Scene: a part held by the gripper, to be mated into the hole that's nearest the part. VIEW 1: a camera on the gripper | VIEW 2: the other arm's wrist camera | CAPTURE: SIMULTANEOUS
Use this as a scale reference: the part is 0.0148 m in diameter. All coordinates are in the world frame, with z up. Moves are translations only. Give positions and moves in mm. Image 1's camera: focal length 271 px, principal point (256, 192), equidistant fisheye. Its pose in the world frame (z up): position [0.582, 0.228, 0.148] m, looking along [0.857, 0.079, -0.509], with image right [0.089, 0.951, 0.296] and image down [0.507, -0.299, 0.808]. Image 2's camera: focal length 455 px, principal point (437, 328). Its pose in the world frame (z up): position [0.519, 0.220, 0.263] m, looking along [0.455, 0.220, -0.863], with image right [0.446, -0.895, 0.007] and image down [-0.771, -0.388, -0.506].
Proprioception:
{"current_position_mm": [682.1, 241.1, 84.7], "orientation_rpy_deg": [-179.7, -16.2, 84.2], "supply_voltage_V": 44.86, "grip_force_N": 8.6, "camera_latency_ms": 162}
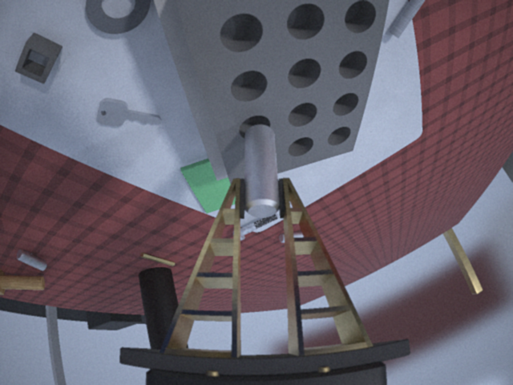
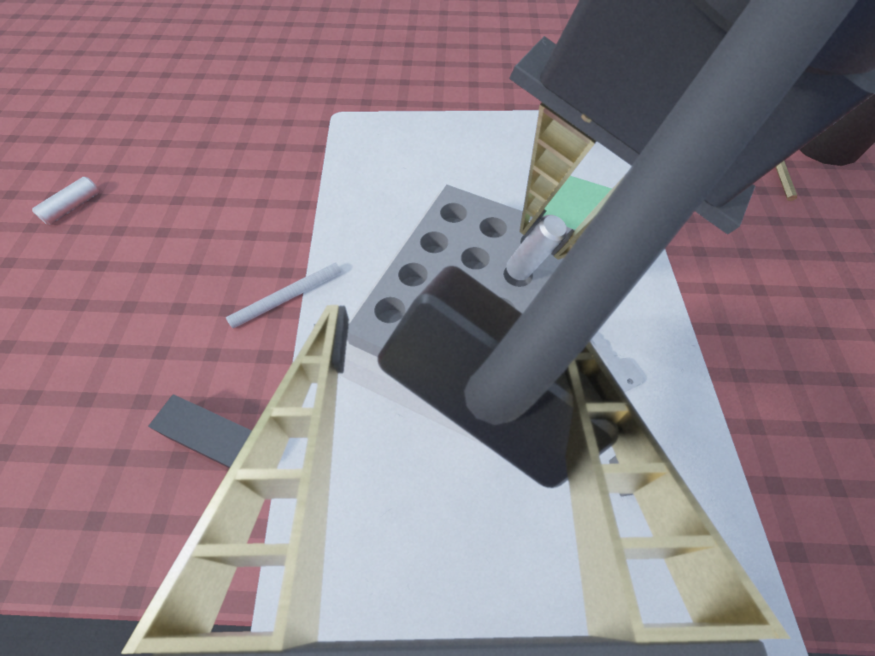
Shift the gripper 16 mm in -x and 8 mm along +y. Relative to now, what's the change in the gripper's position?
[-16.0, 8.0, 0.0]
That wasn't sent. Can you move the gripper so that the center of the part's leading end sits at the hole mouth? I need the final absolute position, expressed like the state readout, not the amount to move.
[683.6, 240.2, 78.9]
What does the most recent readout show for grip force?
8.6 N
